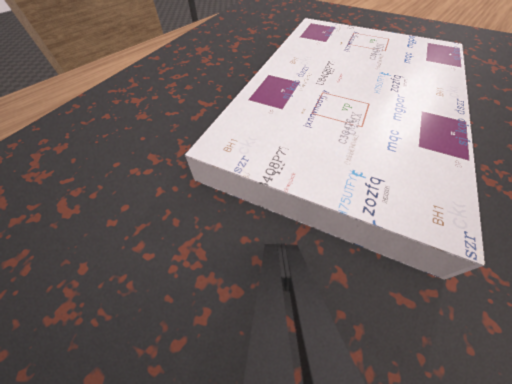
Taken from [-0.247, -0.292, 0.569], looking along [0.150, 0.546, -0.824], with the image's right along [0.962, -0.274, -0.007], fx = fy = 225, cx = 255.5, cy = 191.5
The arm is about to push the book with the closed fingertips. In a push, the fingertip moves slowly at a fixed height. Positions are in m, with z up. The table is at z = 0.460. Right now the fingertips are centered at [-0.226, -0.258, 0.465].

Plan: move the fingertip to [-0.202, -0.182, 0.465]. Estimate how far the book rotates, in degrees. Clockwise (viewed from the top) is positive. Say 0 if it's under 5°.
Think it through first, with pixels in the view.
The push goes from [280, 249] to [275, 135].
In the view, it goes mostly up.
The center of mass is at [349, 101]. Projected to the push's height, it's at [346, 108].
The push's line passes left of the center of mass.
Pushing up, left of the center of mass, turns it clockwise.
Answer: 15
